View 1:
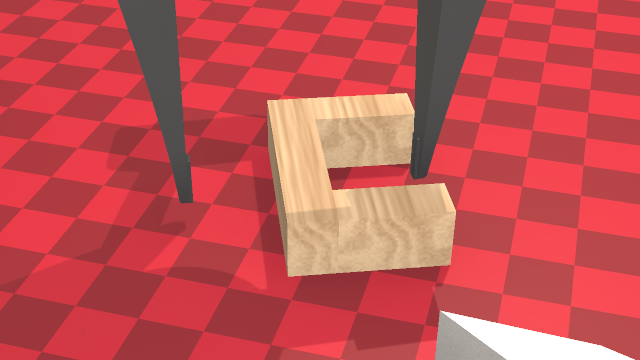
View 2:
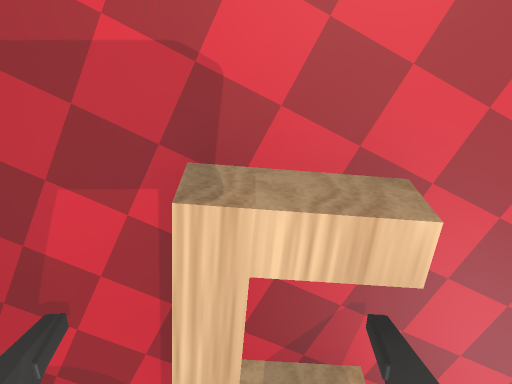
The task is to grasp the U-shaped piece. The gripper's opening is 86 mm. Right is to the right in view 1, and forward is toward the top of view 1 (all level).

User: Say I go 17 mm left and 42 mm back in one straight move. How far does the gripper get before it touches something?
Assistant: About 26 mm
